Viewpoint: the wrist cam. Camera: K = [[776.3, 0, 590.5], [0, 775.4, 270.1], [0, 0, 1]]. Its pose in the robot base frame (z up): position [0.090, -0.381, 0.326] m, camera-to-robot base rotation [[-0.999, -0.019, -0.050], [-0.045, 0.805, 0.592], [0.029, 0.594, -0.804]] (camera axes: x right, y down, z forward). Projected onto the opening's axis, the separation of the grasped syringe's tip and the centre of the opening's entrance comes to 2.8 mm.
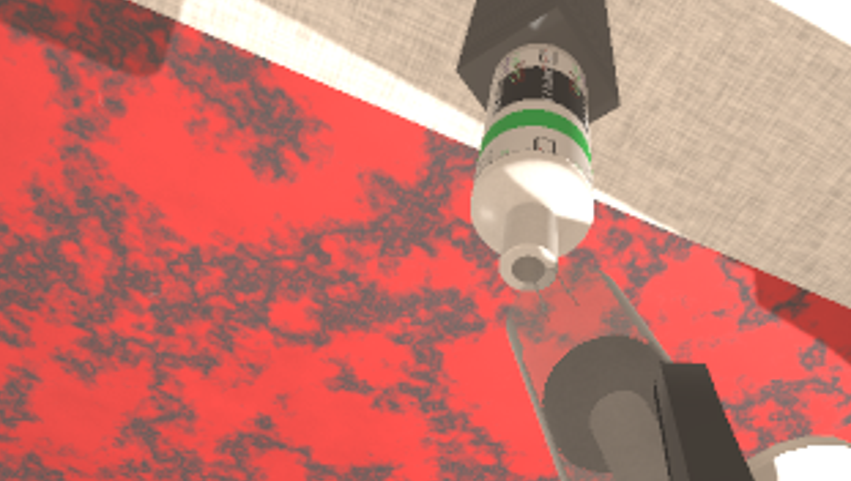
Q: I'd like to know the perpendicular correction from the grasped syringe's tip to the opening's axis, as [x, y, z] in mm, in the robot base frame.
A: [3.1, 0.1, 0.0]

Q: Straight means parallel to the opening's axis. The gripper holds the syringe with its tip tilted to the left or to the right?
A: The tip is tilted to the left.

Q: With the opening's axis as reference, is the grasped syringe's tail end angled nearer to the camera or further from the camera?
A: nearer

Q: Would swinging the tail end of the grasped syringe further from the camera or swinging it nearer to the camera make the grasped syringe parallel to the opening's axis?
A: further

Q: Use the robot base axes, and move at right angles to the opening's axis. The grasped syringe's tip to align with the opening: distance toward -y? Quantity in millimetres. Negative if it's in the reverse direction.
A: -0.1

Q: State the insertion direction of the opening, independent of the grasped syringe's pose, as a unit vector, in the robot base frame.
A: [0.00, 0.00, -1.00]

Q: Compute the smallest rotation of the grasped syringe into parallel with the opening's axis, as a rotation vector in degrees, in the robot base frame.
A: [-12, 13, 0]

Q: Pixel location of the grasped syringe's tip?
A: [545, 278]

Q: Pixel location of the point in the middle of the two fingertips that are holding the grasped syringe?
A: [660, 469]

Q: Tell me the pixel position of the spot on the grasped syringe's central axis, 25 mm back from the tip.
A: [579, 343]

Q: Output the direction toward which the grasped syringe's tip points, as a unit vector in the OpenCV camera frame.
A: [-0.27, -0.40, 0.88]

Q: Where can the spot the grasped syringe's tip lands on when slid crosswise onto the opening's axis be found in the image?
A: [528, 278]
